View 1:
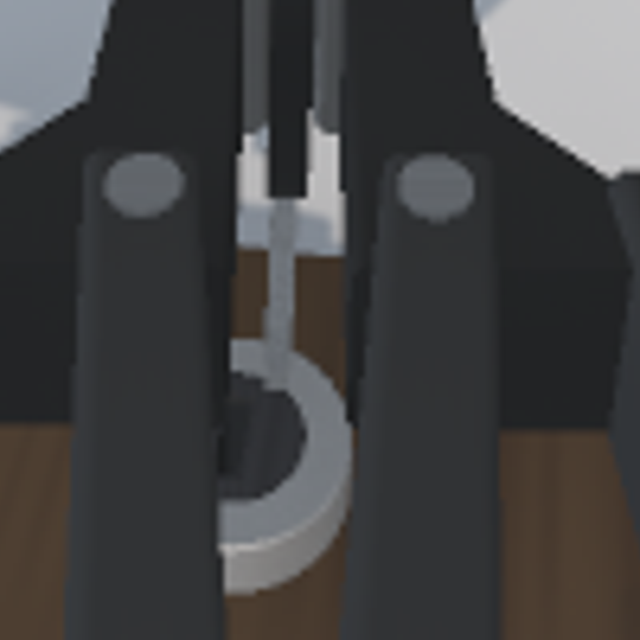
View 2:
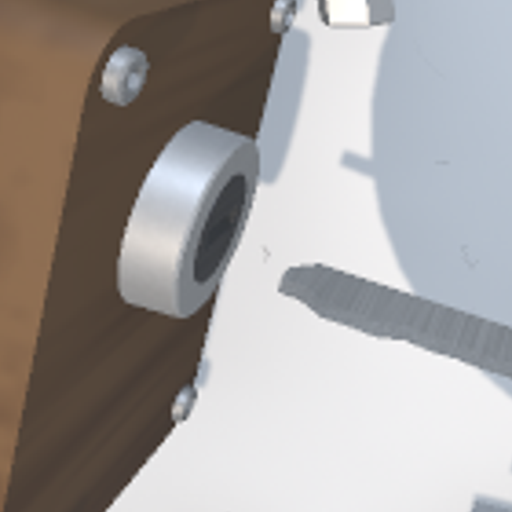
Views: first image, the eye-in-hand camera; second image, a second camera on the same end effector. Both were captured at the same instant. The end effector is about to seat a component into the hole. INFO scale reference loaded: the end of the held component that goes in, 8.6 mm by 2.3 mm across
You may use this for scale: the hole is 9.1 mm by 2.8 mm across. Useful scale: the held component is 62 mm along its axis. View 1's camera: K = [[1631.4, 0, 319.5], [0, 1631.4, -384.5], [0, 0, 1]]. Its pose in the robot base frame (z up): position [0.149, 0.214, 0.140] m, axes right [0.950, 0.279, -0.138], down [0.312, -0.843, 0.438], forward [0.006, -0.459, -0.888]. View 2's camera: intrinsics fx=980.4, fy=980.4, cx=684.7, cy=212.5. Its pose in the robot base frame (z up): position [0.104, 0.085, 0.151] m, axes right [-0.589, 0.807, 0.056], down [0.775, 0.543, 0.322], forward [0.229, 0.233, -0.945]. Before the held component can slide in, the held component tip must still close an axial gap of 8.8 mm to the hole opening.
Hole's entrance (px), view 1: [233, 435]
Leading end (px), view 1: [276, 379]
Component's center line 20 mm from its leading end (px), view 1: [282, 230]
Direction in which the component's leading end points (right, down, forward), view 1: [-0.04, 0.89, 0.45]
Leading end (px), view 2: [283, 279]
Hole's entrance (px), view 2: [220, 228]
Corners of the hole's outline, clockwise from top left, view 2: [208, 230], [236, 206], [232, 225], [203, 250]
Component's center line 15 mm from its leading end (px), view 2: [397, 317]
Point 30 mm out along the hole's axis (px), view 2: [453, 301]
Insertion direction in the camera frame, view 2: [-0.93, -0.32, -0.16]
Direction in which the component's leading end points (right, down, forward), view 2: [-0.93, -0.34, -0.17]
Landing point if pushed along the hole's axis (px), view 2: [213, 258]
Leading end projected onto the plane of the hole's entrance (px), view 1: [276, 440]
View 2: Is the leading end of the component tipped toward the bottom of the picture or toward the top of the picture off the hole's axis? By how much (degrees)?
1° up
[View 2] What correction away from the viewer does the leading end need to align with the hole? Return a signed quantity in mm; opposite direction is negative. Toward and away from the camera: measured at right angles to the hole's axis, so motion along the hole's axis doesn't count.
-2.0
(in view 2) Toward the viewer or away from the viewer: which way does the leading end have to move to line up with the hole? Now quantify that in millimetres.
2.0 mm toward
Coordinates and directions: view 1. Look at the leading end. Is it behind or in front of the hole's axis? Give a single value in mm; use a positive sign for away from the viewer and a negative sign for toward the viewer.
-0.7
